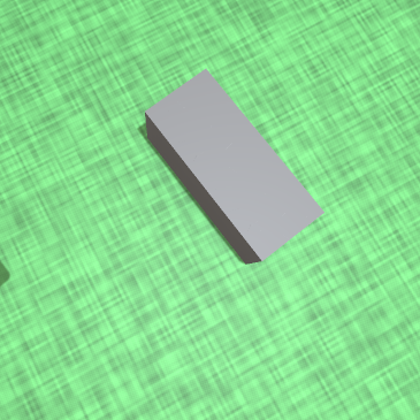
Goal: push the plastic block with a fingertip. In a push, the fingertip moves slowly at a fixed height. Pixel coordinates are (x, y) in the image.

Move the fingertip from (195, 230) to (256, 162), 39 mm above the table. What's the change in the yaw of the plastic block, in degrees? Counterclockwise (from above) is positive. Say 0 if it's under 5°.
33
